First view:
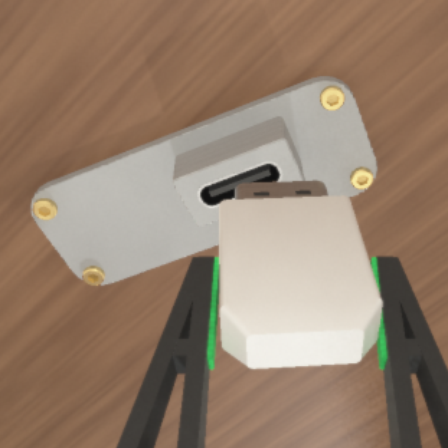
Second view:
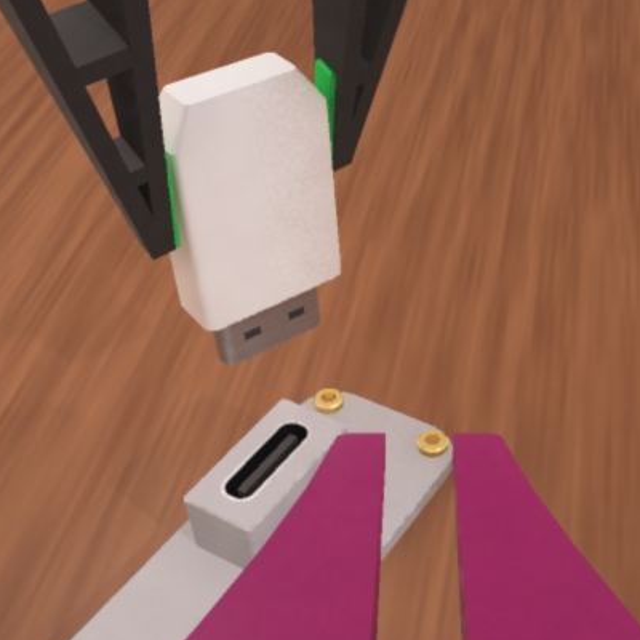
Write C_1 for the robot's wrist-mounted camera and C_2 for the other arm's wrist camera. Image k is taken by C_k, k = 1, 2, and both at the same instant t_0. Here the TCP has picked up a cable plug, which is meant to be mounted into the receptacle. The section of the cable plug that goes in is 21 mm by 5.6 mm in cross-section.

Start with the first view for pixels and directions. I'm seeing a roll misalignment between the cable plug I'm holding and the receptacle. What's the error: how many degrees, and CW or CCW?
22° CW

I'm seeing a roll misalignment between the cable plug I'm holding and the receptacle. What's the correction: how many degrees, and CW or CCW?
22° CCW

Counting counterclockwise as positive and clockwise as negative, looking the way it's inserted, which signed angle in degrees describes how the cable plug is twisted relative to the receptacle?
-22°

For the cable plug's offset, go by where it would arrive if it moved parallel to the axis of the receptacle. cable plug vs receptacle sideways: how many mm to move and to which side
10 mm, left

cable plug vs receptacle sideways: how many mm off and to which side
10 mm, right

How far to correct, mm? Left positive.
10 mm

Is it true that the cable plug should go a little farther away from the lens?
Yes

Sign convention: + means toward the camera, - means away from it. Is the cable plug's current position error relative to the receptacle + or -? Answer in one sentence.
The error is +.
